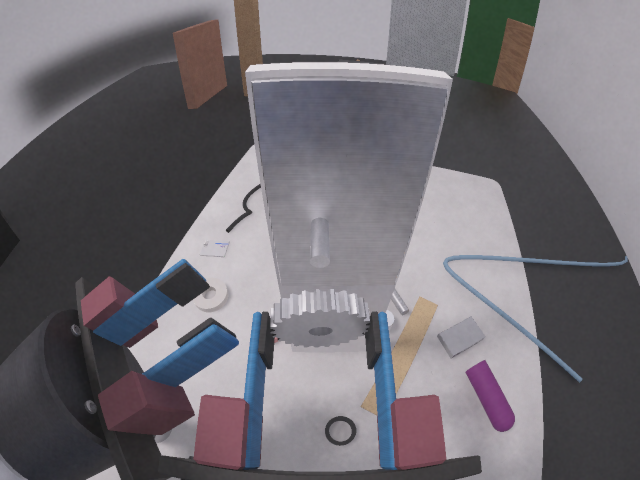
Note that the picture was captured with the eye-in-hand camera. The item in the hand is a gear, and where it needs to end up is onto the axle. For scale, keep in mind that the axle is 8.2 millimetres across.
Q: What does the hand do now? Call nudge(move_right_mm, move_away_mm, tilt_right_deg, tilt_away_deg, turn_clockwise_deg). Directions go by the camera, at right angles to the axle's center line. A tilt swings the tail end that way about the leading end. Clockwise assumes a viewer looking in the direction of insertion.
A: nudge(0.1, 0.0, -3, -3, 0)
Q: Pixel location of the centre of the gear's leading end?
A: (319, 313)
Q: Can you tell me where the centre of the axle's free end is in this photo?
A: (319, 261)
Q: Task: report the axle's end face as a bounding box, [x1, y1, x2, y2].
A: [309, 255, 329, 267]
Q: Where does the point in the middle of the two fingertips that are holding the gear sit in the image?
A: (319, 323)
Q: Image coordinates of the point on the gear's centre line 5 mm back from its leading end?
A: (320, 325)
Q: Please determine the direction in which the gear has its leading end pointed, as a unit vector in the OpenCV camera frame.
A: [-0.06, -0.78, 0.63]
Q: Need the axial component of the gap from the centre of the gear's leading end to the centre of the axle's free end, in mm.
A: 23.8 mm
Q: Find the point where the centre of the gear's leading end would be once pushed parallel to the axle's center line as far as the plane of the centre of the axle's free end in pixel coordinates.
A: (319, 261)
